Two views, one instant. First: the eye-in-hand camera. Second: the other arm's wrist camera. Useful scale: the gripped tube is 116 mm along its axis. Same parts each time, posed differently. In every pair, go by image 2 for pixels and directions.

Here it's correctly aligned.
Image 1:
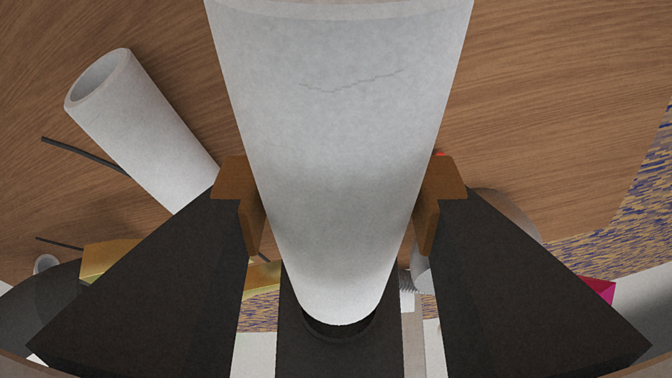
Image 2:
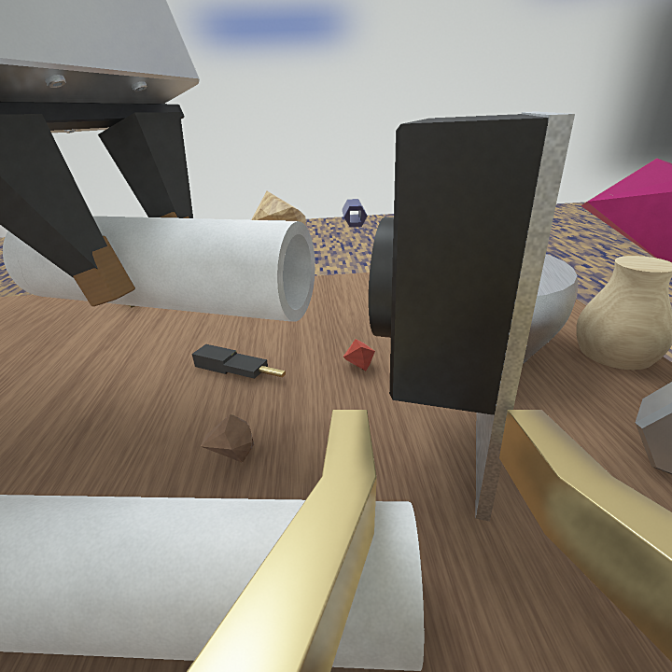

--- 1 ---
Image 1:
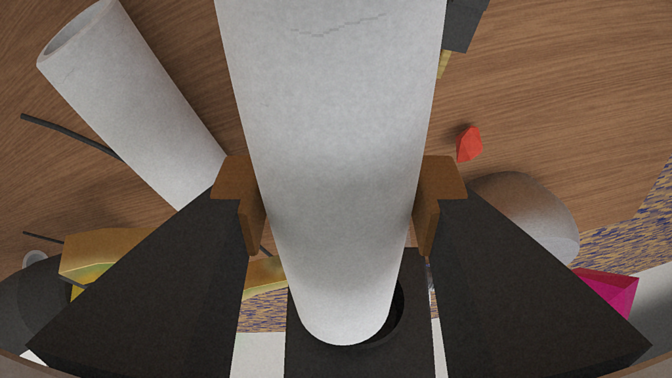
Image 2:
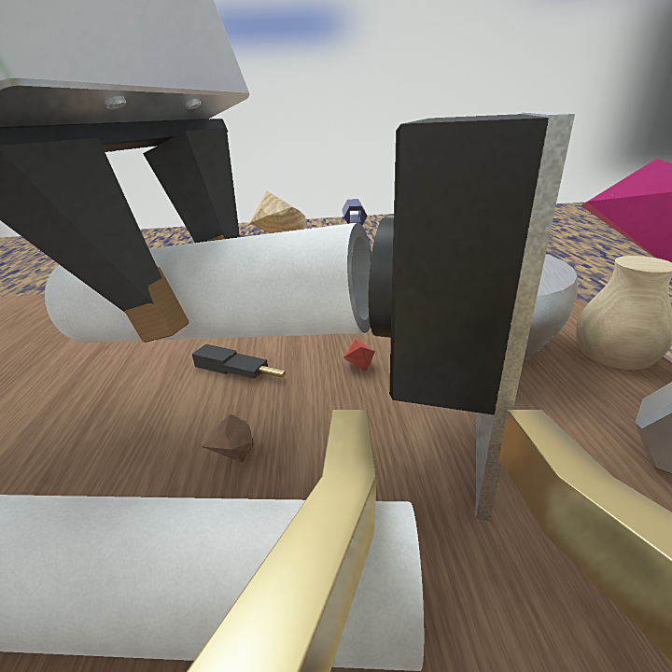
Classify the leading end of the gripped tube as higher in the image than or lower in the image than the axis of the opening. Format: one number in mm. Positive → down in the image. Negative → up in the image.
+0.7
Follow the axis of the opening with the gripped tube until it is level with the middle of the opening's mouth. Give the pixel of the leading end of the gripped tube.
(377, 279)

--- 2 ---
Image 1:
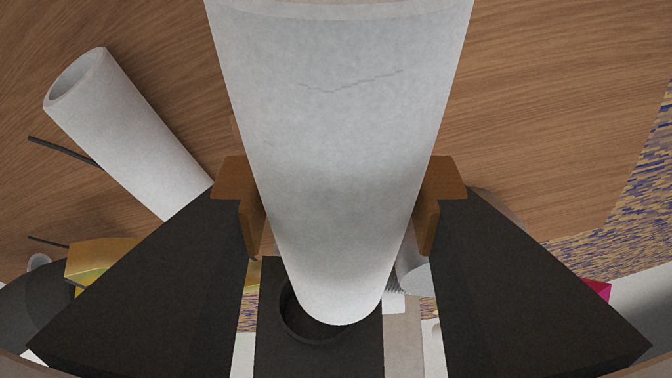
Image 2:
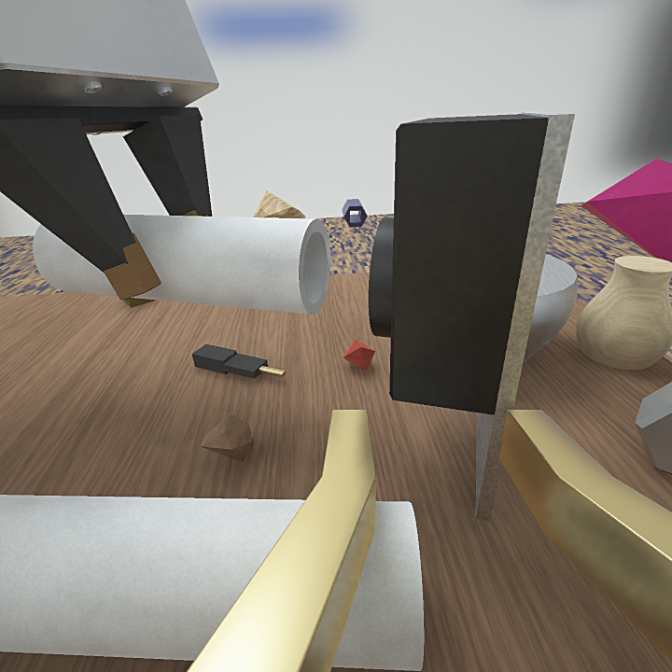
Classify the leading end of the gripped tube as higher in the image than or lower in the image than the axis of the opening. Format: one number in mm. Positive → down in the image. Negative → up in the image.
-2.0
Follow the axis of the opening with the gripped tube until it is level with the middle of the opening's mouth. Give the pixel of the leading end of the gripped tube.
(386, 272)
